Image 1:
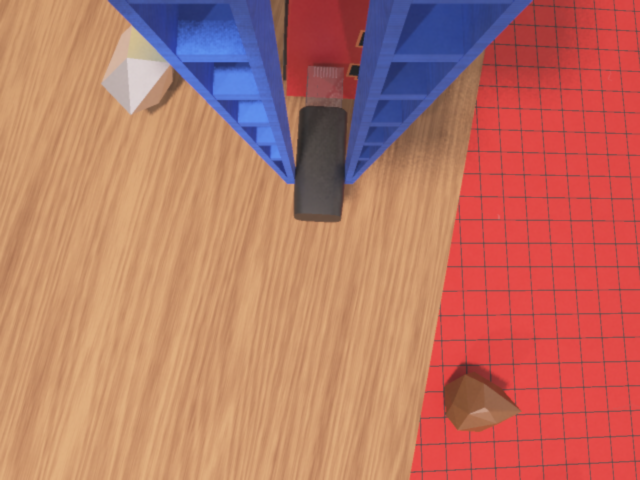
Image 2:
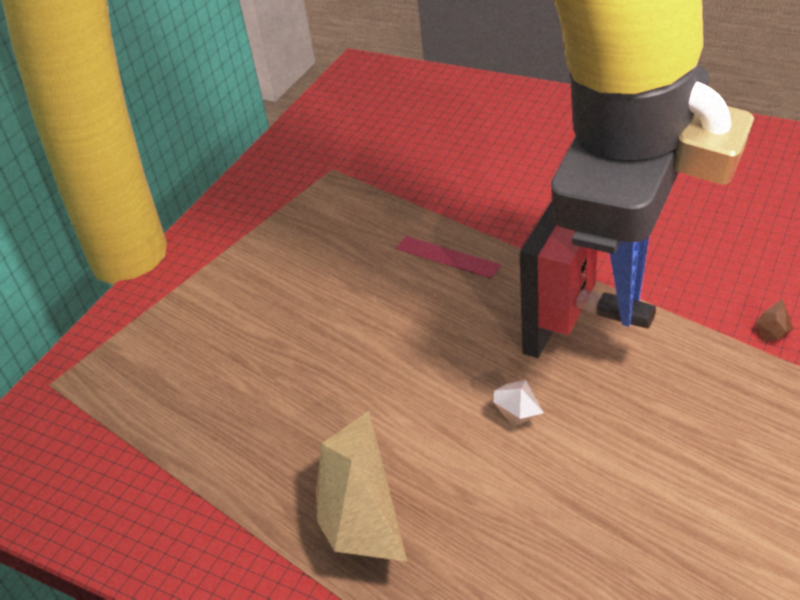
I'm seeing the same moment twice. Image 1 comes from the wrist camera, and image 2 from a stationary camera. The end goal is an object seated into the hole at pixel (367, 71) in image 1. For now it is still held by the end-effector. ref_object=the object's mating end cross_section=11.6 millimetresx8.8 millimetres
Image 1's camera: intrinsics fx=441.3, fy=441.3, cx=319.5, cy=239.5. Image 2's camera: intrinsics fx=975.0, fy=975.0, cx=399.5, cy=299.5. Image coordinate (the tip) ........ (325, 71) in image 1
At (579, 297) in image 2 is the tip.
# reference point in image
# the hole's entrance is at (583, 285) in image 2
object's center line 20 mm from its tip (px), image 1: (322, 128)
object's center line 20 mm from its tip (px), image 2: (607, 305)
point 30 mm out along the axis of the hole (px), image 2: (626, 296)
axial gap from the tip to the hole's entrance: 2 mm
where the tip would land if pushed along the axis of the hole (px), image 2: (575, 297)
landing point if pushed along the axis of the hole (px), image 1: (325, 64)
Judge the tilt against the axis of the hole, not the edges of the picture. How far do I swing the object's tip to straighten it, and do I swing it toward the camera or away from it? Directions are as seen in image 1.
3°, toward the camera
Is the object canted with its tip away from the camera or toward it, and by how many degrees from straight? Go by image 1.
Tip away from the camera, 3°
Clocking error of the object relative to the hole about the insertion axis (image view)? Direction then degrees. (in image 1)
CCW 6 deg
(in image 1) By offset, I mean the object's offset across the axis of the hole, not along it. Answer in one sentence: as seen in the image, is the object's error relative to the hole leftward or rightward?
Its error is leftward.
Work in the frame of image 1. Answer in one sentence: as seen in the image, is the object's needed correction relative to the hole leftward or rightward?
Its needed correction is rightward.
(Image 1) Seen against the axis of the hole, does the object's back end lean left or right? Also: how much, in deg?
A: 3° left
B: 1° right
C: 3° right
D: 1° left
A
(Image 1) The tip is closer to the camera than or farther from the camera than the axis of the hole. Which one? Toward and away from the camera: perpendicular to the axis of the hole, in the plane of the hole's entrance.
closer
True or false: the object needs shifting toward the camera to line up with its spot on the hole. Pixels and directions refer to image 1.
False
